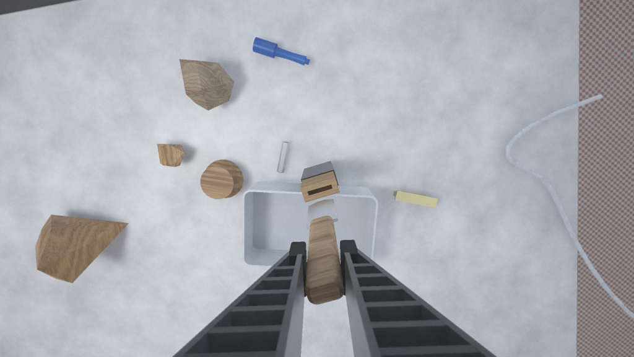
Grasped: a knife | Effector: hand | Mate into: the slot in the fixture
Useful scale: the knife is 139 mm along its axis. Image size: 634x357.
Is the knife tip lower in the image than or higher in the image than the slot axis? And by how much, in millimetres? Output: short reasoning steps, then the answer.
Leading end at [321, 201], slot at [320, 190]
Gap along the axis ≈ 27.9 mm
Pushed straight in, it lands at [320, 193]
Its miss has a component of 3.4 px down in the image
Scale that way ≈ 0.99 px/mm
Offset = 3.4 / 0.99 = 3.4 mm
=> 3.4 mm lower

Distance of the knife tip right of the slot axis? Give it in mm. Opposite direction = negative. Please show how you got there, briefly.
Leading end at [321, 201], slot at [320, 190]
Gap along the axis ≈ 27.9 mm
Pushed straight in, it lands at [320, 193]
Its miss has a component of 0.9 px right
Scale that way ≈ 1.02 px/mm
Offset = 0.9 / 1.02 = 0.9 mm
=> 0.9

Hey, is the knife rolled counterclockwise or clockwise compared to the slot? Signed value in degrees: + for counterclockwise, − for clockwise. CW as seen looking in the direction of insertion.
0

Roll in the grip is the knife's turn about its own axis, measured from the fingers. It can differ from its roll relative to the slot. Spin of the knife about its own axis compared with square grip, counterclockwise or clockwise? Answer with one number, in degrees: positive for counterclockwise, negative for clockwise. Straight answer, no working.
14

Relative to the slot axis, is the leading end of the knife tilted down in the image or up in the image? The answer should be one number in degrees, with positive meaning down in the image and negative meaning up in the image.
0

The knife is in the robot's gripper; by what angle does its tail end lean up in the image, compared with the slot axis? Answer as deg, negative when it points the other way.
0
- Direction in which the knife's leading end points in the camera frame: [0.00, -0.19, 0.98]
